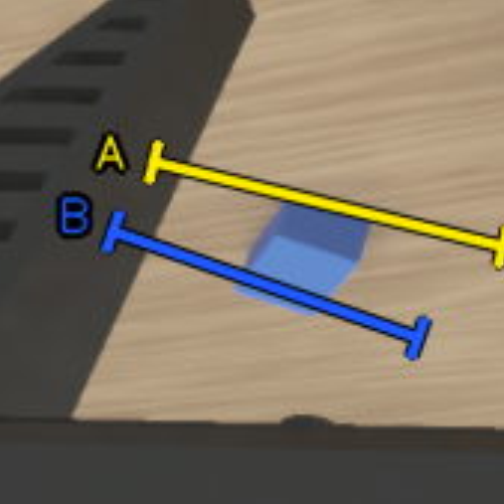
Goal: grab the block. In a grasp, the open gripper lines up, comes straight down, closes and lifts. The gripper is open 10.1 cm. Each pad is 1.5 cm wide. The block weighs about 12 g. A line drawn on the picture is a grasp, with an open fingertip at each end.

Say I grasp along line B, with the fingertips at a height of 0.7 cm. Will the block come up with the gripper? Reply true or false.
true
